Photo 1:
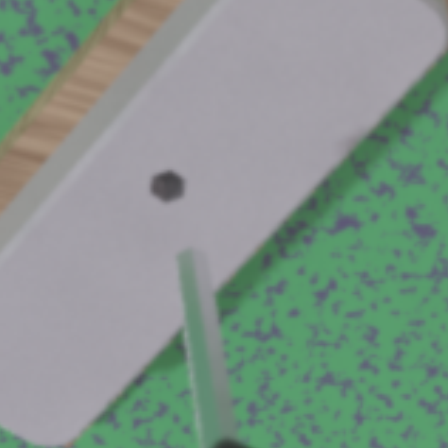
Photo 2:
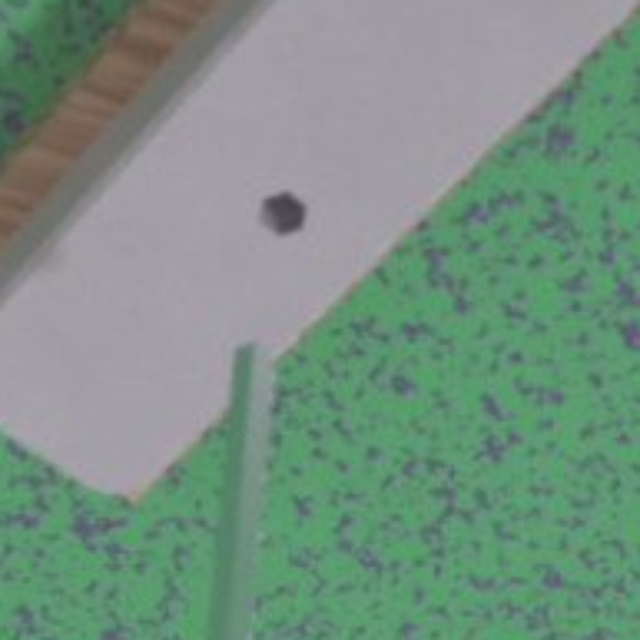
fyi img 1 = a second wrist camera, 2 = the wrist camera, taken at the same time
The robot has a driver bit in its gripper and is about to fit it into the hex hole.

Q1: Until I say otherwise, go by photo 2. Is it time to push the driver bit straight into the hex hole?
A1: No. Swing the driver bit's tail end 2 degrees right and 9 degrees to the near side, pivoting on its tip. Twist it 8 degrees clockwise, as seen from its tail end. Move the driver bit 2 mm right and 2 mm to the near side. Then push it straight in.
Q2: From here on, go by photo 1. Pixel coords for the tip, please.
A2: [191, 261]
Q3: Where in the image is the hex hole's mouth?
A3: [168, 186]
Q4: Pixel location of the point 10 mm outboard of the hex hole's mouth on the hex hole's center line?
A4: [169, 235]
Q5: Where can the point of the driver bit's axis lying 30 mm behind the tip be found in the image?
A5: [213, 401]
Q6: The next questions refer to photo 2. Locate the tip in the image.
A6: [254, 357]
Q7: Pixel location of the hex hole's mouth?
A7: [283, 214]
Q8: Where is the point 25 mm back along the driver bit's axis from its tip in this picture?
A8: [234, 582]
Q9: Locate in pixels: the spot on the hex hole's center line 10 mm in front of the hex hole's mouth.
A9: [282, 277]
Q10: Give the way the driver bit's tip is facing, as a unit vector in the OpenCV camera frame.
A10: [0.04, -0.83, 0.55]
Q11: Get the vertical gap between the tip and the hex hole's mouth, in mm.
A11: 19 mm
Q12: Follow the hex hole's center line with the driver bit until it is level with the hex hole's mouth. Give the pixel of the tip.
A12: [257, 236]
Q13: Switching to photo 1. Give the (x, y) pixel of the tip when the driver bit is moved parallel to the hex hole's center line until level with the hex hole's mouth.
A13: [186, 168]
